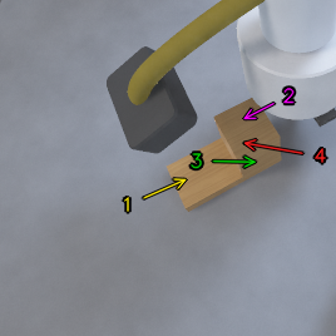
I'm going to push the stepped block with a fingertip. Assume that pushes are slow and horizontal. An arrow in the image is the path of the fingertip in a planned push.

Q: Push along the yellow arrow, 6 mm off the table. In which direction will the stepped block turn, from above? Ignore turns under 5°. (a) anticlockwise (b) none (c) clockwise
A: b
